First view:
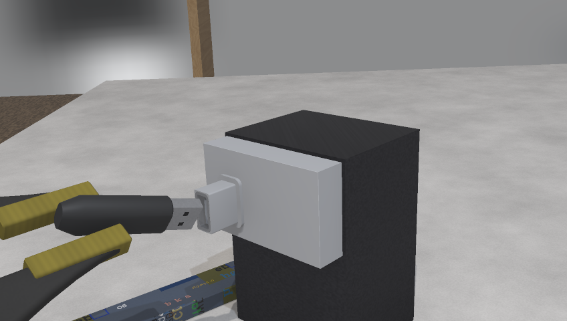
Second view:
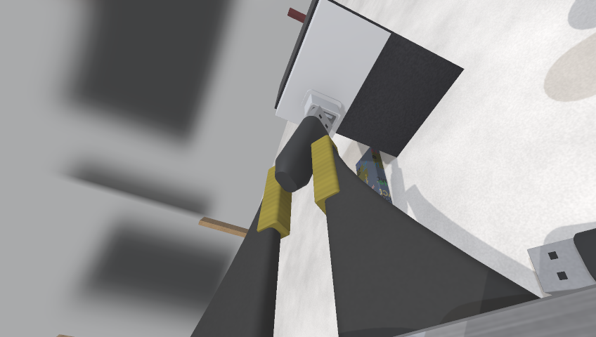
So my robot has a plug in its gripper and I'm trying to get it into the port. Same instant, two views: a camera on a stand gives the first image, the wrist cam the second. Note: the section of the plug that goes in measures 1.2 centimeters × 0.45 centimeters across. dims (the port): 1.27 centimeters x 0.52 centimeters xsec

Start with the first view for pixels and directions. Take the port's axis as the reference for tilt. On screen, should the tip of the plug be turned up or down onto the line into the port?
up

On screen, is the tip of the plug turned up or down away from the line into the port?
down

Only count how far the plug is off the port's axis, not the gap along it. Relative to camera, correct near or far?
Far

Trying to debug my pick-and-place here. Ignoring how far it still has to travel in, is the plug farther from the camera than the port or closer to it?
Closer

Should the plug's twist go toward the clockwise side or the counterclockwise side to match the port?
counterclockwise

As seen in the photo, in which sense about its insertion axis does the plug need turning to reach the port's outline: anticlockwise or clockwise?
anticlockwise

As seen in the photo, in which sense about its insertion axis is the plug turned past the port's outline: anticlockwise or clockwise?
clockwise

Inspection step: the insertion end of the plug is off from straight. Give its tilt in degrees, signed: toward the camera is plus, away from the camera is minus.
3°

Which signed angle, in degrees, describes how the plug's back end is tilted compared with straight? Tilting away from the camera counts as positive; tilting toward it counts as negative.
+3°

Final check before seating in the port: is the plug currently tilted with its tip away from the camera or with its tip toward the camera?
It is tilted with its tip 3° toward the camera.
